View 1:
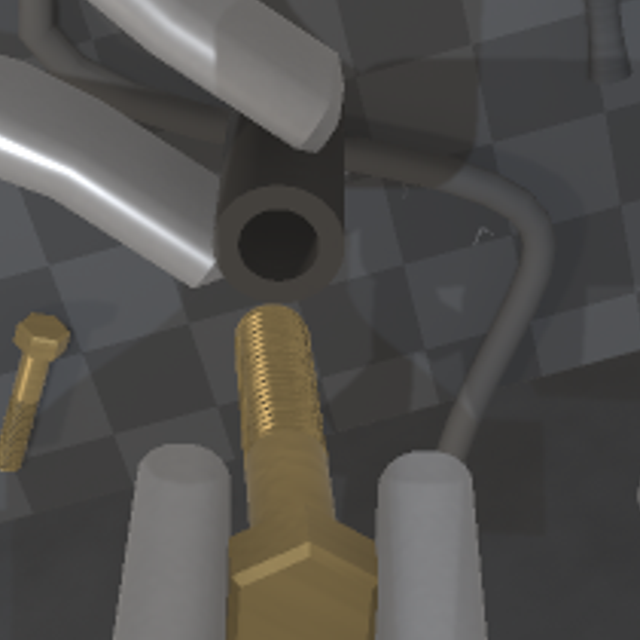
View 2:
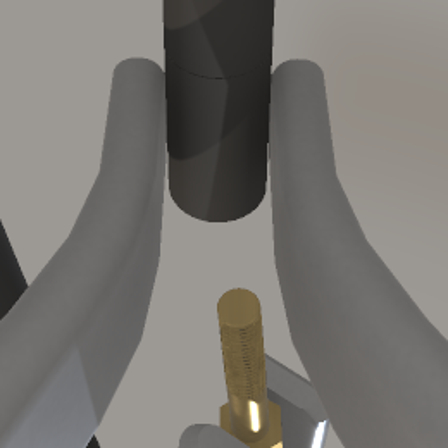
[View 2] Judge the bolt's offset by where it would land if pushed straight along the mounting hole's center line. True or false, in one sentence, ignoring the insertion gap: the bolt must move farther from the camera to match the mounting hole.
True, it must move farther from the camera.
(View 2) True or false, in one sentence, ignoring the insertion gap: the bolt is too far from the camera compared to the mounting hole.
False, it is not too far from the camera.
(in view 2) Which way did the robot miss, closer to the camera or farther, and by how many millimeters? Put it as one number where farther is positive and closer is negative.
-1.9 mm
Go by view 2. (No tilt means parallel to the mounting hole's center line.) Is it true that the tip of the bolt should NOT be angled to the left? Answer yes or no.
yes
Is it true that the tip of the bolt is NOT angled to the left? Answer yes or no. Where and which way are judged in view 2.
no
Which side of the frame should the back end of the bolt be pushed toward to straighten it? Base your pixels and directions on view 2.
Left
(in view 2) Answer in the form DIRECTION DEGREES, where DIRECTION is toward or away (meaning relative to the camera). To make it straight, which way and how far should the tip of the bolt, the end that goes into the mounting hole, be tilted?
away 3
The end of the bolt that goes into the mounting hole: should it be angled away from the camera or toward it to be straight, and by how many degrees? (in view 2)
Away from the camera, 3°
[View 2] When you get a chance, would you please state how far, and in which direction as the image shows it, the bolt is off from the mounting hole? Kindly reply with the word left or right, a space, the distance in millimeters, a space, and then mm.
right 3.0 mm
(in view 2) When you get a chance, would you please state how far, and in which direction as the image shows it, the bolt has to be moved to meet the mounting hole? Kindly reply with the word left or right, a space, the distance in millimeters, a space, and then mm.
left 3.0 mm
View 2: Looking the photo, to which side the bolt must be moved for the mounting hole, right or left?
Left
